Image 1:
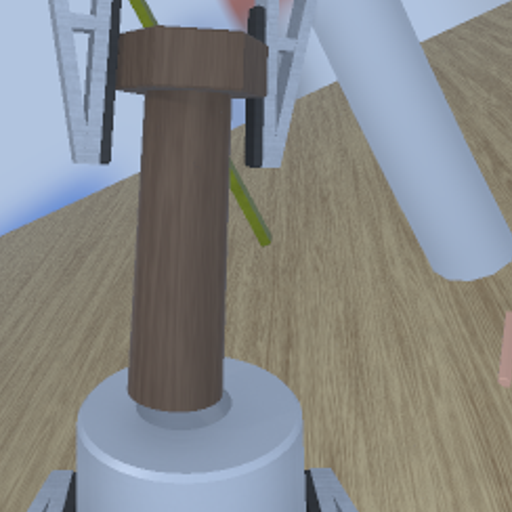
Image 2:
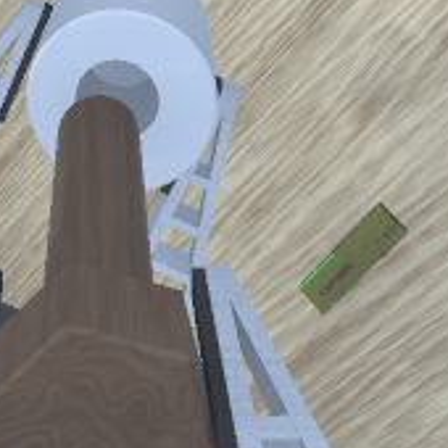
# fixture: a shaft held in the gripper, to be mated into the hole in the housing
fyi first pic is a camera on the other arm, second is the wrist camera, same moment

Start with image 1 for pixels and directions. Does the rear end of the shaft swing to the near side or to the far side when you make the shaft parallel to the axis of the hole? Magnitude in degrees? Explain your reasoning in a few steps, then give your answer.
If it were straight, the shaft would be seen about 64° from end-on
It's seen about 69° from end-on
Its rear end leans 69 - 64 = 5° to the far side, so its tip points to the near side
Final answer: 5 degrees to the near side

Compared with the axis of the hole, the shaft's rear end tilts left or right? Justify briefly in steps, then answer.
Tip at (175, 389)
50 mm back along its center line: (187, 117)
If it were straight, that would be at (170, 117)
The difference has a component of 16.8 px right
At about 5.04 px/mm, that's 16.8 / 5.04 = 3.3 mm
Its rear end leans asin(3.3 / 50) = 4° that way, so its tip points left
Final answer: right

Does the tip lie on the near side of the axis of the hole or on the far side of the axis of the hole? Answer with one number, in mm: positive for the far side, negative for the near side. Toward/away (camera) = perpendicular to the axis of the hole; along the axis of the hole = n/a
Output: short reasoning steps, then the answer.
Image 1: tip at (175, 389), hole at (183, 402)
Image 2: tip at (98, 135), hole at (117, 100)
Let g be the gap along the axis, d the offset away from image 1's camera, and s the offset to the right in image 1
s ≈ -1.6 mm
In image 1 it looks 1.9 mm out along the axis: 0.89 g + 0.45 d = 1.9
In image 2 it looks 7.3 mm out along the axis: 0.53 g - 0.82 d + 0.22 s = 7.3
Solving: g = 5.2 mm, d = -6.0 mm
Final answer: -6.0
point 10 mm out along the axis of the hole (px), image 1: (183, 348)
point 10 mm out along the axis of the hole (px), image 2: (113, 128)
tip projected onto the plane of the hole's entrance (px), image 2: (100, 120)
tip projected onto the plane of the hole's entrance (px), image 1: (175, 419)

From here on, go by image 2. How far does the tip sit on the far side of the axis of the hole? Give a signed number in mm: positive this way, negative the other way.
+5.4

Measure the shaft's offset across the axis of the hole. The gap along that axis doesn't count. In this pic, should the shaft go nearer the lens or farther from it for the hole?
Nearer
